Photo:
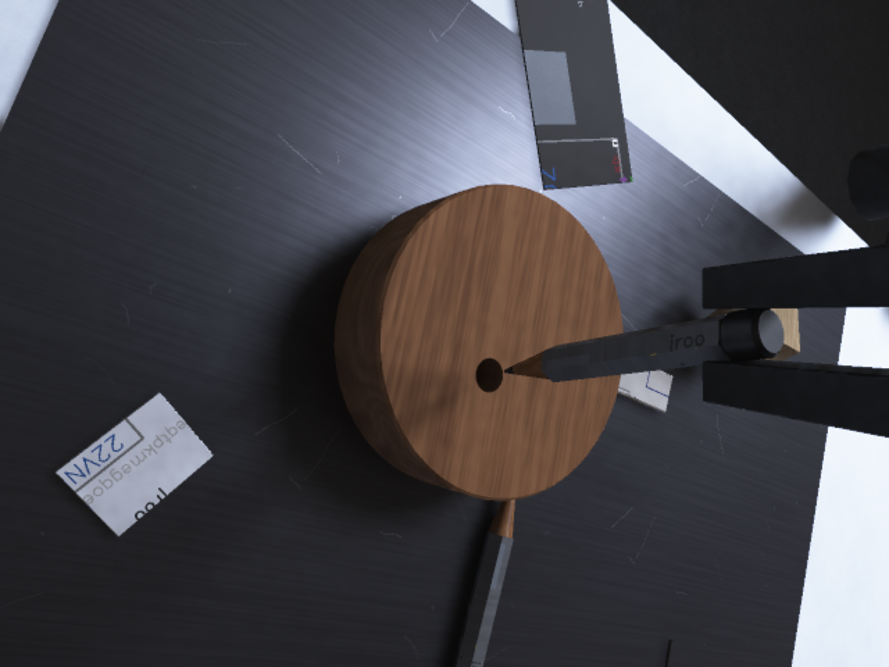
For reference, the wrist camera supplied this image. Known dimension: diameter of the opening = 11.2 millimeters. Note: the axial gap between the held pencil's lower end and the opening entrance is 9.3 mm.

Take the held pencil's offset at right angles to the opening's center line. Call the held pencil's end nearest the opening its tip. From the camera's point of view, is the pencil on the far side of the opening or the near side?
The near side
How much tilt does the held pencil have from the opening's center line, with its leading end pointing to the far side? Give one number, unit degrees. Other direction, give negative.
1
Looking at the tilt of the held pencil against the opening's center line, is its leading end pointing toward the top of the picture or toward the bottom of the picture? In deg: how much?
7 deg down
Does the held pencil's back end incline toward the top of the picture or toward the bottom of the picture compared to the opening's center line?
Up
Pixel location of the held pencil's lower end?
(505, 371)
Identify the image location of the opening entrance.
(489, 375)
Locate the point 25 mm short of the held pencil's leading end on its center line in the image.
(559, 363)
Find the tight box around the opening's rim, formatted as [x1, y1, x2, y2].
[475, 358, 502, 392]
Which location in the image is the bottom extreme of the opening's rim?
(488, 392)
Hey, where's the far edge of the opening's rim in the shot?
(503, 375)
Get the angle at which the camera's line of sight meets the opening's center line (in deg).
37
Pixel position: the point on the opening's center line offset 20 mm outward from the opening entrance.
(530, 377)
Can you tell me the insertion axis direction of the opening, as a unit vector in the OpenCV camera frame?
[-0.55, 0.02, 0.83]
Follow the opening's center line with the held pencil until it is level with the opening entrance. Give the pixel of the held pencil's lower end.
(487, 370)
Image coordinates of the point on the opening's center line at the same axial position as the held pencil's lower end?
(507, 376)
